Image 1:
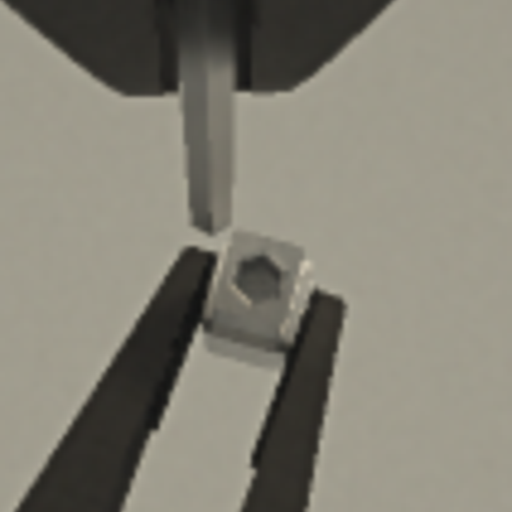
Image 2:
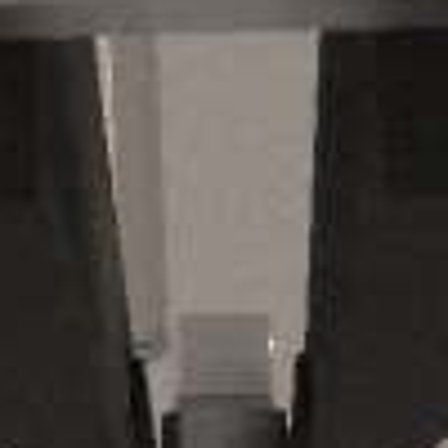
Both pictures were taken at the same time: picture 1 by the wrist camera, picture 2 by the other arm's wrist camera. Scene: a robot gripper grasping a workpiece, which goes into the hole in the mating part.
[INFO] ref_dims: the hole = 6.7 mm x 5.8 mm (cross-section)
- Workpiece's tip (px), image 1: (211, 214)
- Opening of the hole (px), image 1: (258, 277)
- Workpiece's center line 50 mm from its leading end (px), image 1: (206, 55)
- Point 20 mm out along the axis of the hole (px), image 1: (262, 234)
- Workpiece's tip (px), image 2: (140, 356)
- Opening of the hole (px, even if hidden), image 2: (220, 335)
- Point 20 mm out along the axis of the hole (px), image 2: (214, 149)
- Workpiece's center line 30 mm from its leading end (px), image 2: (131, 91)
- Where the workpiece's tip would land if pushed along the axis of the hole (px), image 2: (140, 358)
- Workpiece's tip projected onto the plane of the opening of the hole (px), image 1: (211, 214)

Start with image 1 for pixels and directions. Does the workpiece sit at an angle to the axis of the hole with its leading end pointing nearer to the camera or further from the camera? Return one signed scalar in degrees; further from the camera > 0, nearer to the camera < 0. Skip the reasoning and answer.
-1.5

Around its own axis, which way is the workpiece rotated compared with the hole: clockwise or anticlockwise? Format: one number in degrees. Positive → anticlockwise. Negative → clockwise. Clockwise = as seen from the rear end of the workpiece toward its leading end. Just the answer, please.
18.0

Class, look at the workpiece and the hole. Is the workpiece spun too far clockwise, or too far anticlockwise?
anticlockwise

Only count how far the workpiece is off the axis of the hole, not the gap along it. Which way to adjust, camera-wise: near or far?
Near.

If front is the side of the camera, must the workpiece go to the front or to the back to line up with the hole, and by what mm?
To the front, 8.1 mm.

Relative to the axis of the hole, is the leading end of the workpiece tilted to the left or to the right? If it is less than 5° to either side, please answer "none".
none

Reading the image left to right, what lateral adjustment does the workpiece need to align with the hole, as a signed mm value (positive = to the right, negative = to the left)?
+6.2 mm
